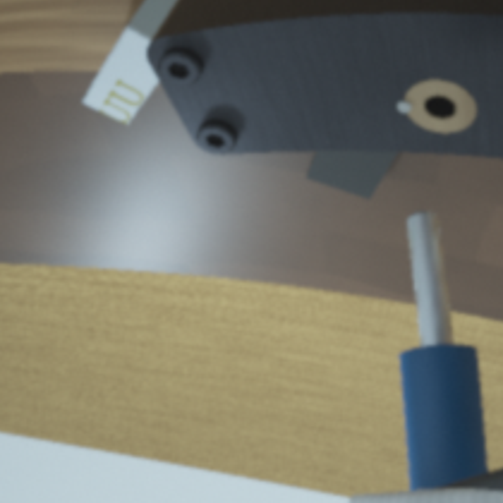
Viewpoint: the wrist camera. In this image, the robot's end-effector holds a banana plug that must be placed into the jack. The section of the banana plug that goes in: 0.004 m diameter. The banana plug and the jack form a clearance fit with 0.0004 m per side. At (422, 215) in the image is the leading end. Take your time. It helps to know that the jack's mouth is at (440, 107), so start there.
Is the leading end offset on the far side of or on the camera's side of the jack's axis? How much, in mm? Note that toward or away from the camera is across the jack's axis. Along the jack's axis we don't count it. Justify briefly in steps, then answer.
Leading end at (422, 215), jack at (440, 107)
Gap along the axis ≈ 21.6 mm
Pushed straight in, it lands at (440, 107)
Its miss has a component of 0.5 px away from the camera
Scale that way ≈ 4.94 px/mm
Offset = 0.5 / 4.94 = 0.1 mm
So: far side, 0.1 mm

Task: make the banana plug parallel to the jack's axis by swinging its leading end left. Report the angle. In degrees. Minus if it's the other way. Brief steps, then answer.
Leading end at (422, 215)
30 mm back along its center line: (447, 452)
If it were straight, that would be at (381, 434)
The difference has a component of 71.5 px right
At about 8.91 px/mm, that's 71.5 / 8.91 = 8.0 mm
Its rear end leans asin(8.0 / 30) = 15° that way, so its leading end points left
So: -15

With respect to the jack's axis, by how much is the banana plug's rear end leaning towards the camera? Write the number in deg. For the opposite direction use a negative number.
-14

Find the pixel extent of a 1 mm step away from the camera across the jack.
4.9
